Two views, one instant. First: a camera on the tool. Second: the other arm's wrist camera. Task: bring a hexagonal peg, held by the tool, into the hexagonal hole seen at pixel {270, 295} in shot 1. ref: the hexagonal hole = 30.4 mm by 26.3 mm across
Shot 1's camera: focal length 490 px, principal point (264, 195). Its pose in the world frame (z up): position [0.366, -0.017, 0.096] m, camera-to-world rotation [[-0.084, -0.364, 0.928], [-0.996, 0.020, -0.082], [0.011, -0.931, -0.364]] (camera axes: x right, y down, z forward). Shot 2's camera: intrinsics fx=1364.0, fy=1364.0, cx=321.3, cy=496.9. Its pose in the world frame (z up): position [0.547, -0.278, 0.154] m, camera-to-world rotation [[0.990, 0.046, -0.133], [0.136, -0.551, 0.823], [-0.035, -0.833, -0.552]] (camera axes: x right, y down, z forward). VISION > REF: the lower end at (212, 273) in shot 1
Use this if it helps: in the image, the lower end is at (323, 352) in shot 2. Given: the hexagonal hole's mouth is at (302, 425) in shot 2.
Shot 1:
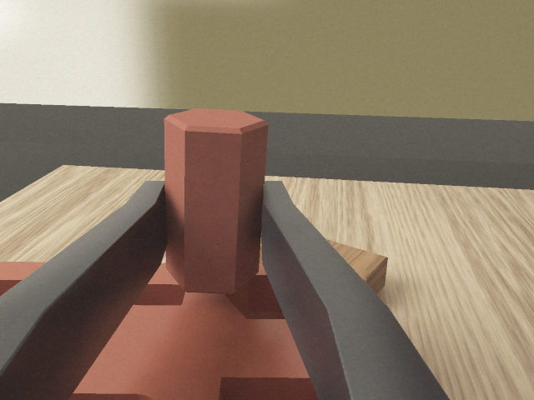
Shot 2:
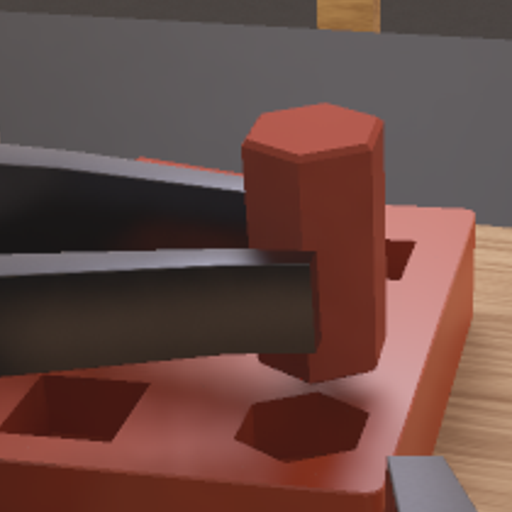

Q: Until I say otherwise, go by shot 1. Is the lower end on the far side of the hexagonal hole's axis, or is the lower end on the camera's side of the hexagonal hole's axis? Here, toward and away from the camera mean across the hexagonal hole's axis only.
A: Far side
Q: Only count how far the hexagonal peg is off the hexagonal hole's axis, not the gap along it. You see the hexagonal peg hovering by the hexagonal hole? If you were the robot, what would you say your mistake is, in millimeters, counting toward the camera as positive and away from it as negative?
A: -2 mm
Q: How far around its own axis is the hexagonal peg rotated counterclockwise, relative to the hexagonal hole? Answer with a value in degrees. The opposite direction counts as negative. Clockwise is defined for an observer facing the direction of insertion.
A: +2
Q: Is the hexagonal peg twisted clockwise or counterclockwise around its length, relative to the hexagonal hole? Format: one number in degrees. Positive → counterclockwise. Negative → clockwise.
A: +2
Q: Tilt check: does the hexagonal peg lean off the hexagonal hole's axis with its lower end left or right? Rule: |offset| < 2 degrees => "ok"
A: Left
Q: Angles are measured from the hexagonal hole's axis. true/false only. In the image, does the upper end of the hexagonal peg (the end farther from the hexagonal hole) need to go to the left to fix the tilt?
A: true
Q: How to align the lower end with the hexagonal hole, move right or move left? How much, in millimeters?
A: 19 mm right
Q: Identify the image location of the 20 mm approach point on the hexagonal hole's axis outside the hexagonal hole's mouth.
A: (271, 241)
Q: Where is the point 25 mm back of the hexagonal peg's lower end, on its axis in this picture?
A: (214, 202)
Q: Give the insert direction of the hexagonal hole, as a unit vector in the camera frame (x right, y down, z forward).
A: [-0.01, 0.93, 0.36]
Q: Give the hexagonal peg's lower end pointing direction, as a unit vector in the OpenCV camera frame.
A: [-0.06, 0.93, 0.36]
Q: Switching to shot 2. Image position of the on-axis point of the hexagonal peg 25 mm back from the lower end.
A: (318, 249)
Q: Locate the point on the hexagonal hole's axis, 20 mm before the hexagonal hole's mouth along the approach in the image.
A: (298, 341)
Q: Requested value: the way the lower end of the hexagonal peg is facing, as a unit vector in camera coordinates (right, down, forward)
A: [0.04, 0.80, 0.59]
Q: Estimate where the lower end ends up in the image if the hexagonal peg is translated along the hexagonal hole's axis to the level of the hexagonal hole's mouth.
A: (324, 383)
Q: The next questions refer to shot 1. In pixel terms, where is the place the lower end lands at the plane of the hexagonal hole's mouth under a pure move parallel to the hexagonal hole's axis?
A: (213, 293)
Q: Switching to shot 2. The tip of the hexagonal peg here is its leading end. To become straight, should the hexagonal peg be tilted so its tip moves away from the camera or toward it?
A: It should be tilted so its tip moves toward the camera.
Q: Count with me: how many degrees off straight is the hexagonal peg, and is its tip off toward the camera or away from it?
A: 3 degrees, away from the camera.
